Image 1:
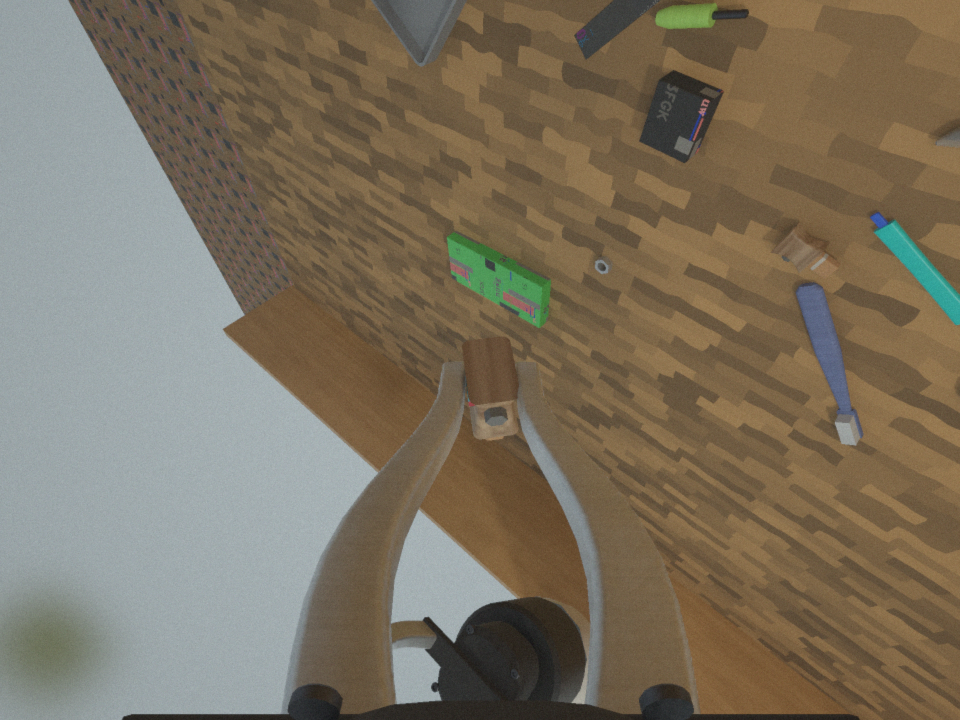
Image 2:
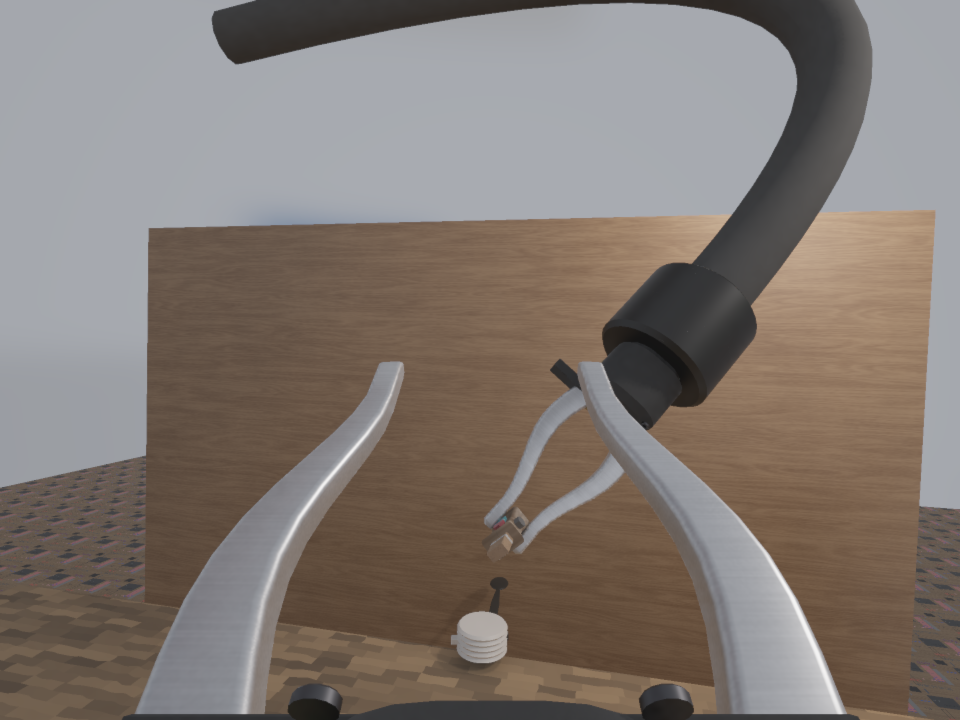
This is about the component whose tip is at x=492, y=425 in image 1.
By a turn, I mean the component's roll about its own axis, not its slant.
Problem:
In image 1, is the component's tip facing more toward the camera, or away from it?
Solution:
away

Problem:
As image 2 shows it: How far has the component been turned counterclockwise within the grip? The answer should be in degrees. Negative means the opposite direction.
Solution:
-8

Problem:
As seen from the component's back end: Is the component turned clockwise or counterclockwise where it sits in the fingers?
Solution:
counterclockwise

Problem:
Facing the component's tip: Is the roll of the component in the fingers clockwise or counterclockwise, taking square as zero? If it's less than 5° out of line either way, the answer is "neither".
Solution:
clockwise

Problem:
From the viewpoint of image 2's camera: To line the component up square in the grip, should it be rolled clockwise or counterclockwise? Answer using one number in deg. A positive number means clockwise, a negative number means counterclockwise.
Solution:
-8
